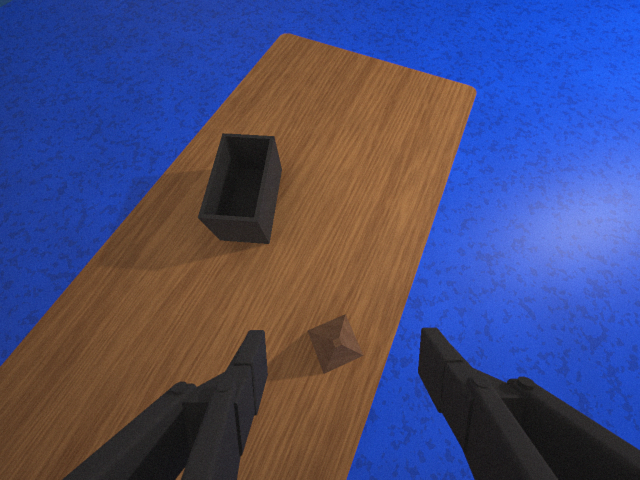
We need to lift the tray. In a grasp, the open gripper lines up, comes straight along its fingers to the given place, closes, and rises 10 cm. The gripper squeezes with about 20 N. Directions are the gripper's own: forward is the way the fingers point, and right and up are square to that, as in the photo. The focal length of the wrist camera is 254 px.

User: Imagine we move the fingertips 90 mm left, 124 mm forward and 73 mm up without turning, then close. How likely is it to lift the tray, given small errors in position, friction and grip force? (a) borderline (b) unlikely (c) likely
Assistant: a

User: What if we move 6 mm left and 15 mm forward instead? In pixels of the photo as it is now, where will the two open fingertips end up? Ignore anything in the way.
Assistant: (261, 335) and (397, 333)

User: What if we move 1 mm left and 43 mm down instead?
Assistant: (270, 425) and (411, 423)

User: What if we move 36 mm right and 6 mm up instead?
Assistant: (340, 341) and (494, 339)

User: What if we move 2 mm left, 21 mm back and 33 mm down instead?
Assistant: (255, 451) and (427, 449)

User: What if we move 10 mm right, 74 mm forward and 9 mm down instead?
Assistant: (299, 300) and (394, 299)

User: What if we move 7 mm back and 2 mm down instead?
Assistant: (263, 367) and (424, 365)

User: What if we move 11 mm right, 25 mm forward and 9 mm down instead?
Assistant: (294, 338) and (420, 336)

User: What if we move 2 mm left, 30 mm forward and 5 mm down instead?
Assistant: (274, 327) and (396, 325)
